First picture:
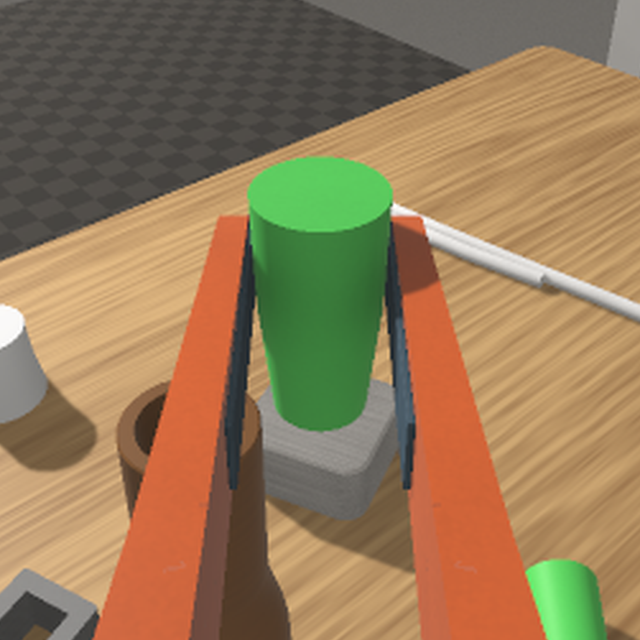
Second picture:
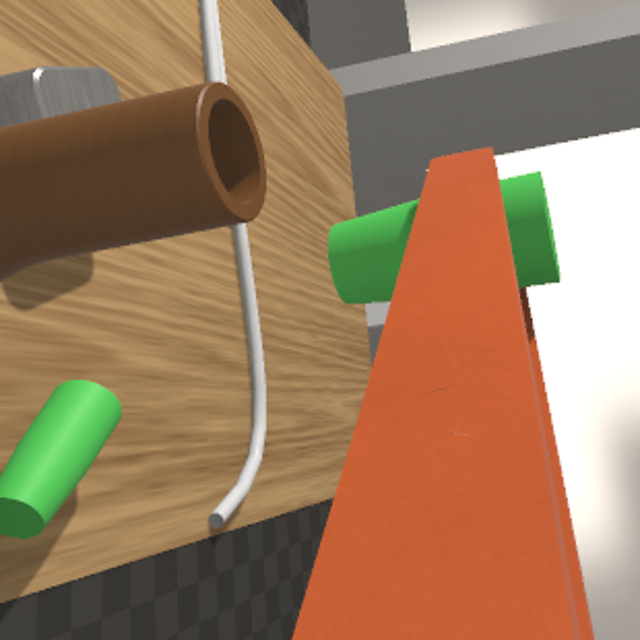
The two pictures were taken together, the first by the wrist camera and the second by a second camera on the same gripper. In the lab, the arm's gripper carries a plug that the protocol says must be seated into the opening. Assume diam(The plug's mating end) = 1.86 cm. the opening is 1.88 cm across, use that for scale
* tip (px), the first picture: (320,397)
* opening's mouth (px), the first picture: (189,424)
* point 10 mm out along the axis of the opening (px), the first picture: (184,381)
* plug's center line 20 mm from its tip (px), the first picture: (320,297)
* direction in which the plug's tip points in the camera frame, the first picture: [0.00, 0.83, 0.55]
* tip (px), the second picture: (342,264)
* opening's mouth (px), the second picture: (235,151)
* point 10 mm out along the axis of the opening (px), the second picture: (290,140)
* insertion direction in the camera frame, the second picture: [-0.98, 0.18, 0.12]
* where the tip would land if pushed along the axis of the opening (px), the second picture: (273,276)
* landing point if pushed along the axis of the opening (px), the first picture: (320,456)
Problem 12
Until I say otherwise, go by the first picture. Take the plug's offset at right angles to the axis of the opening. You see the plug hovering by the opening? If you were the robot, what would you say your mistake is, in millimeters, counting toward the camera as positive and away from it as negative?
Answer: +10 mm
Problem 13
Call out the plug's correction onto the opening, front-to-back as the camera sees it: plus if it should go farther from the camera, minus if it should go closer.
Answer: +10 mm
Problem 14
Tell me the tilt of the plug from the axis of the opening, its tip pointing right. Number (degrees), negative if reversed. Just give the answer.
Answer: 0.0
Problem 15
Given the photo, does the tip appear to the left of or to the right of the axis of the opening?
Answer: right
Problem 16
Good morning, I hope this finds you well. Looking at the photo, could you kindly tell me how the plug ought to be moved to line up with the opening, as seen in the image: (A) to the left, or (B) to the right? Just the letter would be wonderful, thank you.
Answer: A
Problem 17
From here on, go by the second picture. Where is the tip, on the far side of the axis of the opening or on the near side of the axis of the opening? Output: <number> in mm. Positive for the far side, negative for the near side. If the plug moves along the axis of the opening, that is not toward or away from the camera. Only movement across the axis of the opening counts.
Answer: 5
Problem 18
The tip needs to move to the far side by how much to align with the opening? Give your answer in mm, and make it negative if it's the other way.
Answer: -5
